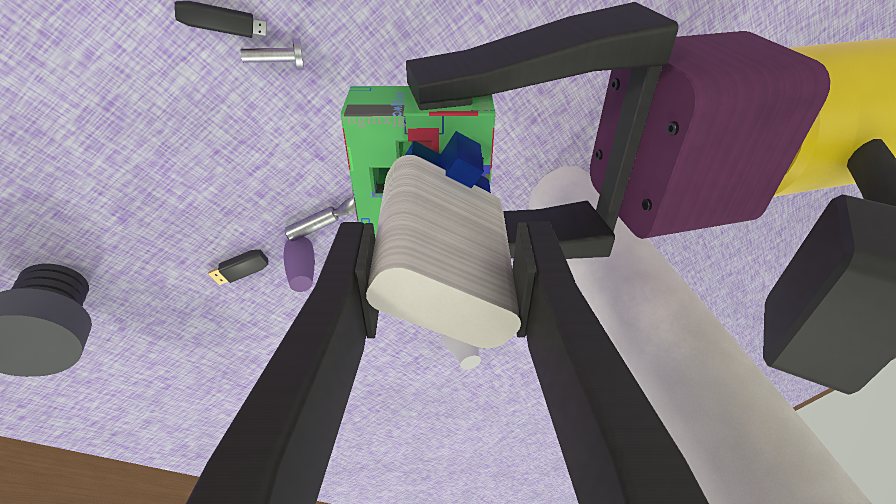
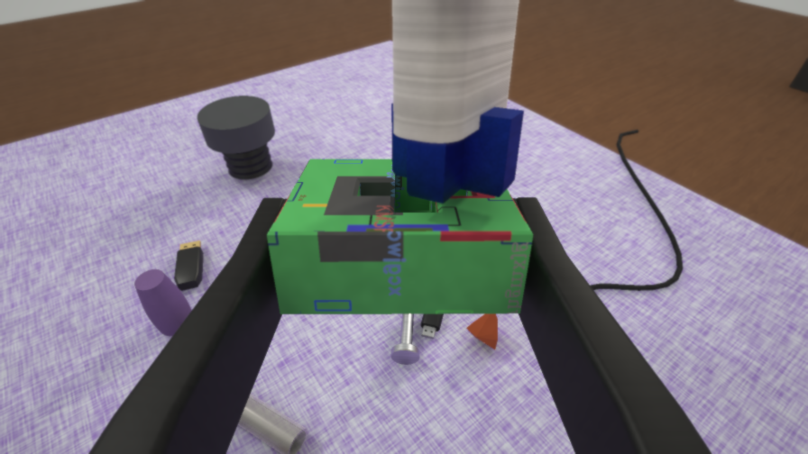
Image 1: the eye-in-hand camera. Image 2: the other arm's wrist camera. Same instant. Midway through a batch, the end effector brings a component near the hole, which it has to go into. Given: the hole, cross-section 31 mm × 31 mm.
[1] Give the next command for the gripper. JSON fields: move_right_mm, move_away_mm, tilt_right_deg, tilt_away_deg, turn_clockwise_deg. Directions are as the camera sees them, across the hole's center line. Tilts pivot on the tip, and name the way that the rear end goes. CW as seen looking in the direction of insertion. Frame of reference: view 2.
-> {"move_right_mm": -9.6, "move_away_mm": 9.5, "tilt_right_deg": 0, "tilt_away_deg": 0, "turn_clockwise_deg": -31}
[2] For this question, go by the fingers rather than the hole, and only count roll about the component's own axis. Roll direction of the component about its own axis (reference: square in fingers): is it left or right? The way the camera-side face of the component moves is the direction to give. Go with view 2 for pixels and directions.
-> Left
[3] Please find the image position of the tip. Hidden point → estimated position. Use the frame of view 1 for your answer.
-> [445, 169]
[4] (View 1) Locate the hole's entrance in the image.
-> [416, 182]
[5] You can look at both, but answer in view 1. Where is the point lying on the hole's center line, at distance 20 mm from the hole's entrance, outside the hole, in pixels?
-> [414, 216]
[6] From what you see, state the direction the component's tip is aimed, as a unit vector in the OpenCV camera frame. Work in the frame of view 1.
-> [-0.01, -0.66, 0.75]
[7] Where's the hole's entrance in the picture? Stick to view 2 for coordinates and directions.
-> [414, 186]
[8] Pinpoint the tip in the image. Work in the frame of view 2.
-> [451, 179]
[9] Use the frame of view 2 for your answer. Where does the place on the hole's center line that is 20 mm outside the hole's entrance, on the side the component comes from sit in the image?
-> [415, 113]
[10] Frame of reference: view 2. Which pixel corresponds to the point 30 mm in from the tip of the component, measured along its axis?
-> [459, 50]
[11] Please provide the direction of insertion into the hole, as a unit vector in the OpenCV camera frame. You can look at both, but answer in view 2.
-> [0.00, 0.88, 0.47]
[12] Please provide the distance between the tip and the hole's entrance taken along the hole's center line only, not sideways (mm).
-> 6.0 mm
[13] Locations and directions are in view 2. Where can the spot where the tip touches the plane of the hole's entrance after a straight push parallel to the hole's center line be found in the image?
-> [450, 201]
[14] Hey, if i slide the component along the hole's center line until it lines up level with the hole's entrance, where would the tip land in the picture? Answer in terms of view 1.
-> [445, 160]
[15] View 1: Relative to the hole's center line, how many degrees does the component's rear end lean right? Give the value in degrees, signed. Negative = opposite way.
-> 0.0
